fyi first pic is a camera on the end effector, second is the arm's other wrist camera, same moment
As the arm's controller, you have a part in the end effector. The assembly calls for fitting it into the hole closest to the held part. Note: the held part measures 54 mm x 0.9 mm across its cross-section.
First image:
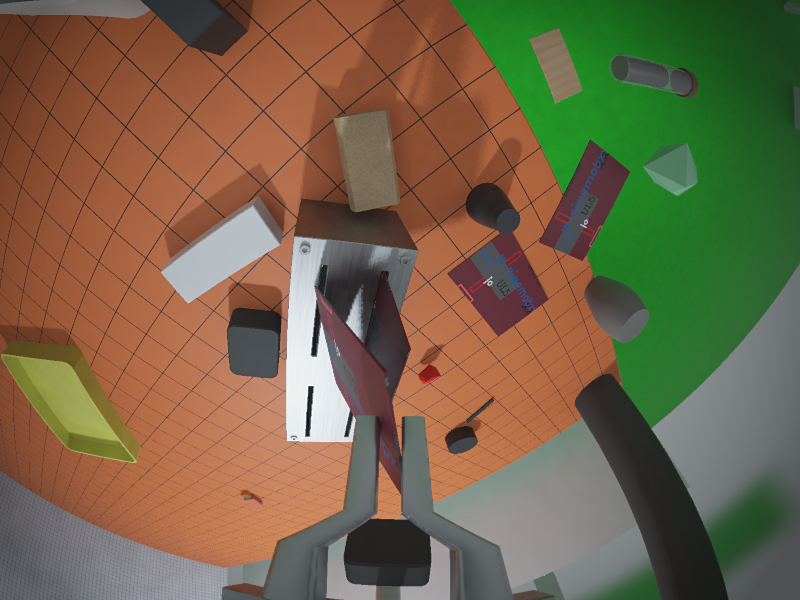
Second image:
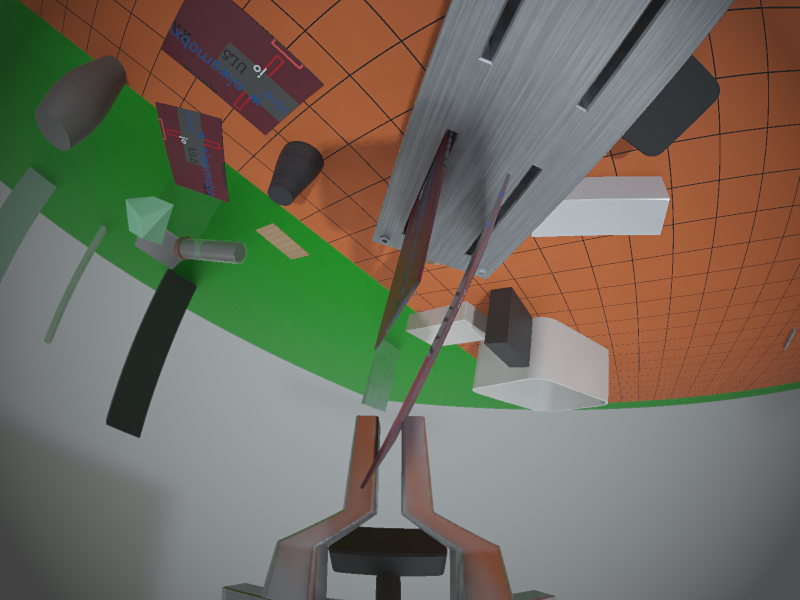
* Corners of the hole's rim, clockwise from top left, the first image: (321, 265), (327, 266), (316, 356), (311, 355)
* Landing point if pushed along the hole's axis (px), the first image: (325, 328)
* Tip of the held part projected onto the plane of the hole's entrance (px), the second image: (496, 201)
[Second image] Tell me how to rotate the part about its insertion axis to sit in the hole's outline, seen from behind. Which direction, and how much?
Clockwise, 15 degrees
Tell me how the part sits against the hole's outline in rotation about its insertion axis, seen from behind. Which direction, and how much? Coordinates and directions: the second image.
Counterclockwise, 15 degrees
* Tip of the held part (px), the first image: (325, 337)
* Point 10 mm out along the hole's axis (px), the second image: (496, 239)
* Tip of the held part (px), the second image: (495, 217)
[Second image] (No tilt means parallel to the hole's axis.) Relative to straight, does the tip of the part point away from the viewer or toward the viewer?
toward
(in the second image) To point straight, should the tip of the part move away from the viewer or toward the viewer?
away
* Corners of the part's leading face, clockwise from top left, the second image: (506, 175), (510, 176), (487, 244), (485, 244)
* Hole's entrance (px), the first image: (318, 315)
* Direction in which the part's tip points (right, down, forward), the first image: [-0.42, -0.27, 0.87]
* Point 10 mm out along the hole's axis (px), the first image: (318, 328)
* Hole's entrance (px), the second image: (497, 218)
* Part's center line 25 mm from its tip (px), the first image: (339, 359)
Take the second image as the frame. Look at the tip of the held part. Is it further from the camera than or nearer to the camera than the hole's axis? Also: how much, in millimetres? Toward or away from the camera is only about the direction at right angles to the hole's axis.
8.9 mm nearer
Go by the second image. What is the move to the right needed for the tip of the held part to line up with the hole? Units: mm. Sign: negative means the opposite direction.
0.8
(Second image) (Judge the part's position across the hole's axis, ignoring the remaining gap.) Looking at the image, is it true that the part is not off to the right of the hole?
Yes
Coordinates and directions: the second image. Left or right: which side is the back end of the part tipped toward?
Left
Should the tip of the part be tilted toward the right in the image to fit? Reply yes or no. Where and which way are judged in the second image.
no
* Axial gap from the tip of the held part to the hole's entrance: 7.5 mm
